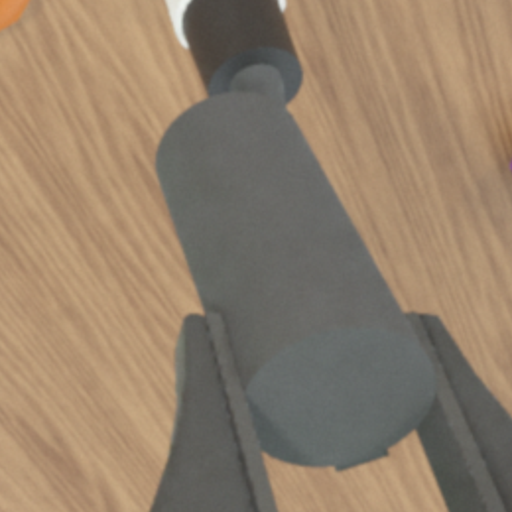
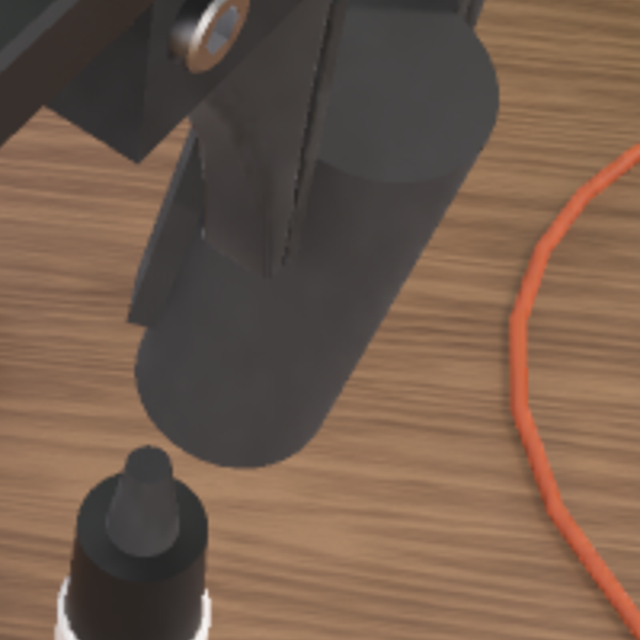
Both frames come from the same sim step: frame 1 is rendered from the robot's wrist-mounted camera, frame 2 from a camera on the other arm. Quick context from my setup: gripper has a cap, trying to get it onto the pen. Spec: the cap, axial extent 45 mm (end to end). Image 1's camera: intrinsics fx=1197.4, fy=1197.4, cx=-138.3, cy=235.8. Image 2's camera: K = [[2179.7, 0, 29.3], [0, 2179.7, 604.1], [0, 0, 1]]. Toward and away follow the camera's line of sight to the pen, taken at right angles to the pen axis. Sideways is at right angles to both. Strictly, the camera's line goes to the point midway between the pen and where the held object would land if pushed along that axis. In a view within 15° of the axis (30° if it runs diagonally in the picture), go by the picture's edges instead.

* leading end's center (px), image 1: (227, 154)
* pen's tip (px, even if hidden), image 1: (274, 136)
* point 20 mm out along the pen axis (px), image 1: (314, 244)
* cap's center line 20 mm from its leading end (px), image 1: (268, 246)
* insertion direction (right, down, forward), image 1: [0.00, -0.71, 0.70]
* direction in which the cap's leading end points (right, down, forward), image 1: [0.02, -0.58, 0.82]
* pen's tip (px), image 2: (148, 464)
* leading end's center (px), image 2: (231, 381)
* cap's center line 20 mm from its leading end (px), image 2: (288, 263)
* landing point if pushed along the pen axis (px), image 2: (225, 422)
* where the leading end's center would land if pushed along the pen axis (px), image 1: (216, 119)

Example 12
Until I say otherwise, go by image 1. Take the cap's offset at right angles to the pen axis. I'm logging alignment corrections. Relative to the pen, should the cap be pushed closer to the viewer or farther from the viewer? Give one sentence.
It should be pushed farther from the viewer.

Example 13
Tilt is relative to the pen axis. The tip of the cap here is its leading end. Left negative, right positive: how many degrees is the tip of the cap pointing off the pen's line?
-4°

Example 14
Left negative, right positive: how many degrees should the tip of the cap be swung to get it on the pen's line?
4°

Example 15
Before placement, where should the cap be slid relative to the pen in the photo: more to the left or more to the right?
It should be slid more to the right.

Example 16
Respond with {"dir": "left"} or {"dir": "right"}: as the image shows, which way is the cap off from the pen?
{"dir": "left"}

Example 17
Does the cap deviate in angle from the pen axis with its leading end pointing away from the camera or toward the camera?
away

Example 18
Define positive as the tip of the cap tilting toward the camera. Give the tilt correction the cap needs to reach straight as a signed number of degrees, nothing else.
9

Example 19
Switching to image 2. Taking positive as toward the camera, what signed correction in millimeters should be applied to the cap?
+6 mm

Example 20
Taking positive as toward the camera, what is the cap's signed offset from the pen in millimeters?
-6 mm
